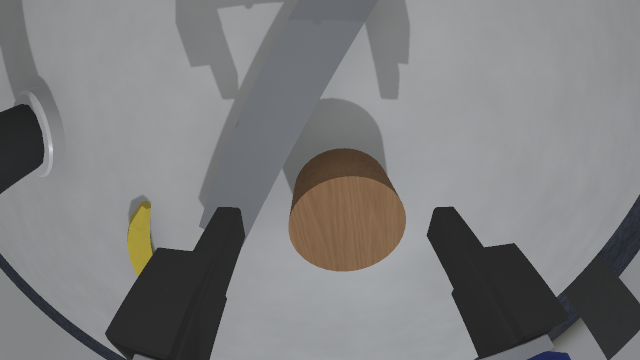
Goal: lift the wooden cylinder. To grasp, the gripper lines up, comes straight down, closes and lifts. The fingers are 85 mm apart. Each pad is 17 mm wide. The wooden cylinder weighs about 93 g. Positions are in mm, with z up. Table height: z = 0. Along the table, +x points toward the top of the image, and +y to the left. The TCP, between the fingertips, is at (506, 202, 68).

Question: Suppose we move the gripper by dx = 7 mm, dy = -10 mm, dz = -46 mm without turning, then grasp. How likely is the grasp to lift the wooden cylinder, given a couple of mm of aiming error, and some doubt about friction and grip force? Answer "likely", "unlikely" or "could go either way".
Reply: unlikely

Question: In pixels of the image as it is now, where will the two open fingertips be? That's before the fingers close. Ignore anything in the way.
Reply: (278, 166) and (418, 167)

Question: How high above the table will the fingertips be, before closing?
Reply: 21 mm

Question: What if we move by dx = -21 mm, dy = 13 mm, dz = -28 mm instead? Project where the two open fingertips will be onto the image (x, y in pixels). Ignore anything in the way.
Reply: (239, 222) and (384, 223)

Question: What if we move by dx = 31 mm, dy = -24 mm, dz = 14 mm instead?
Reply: (291, 172) and (505, 174)
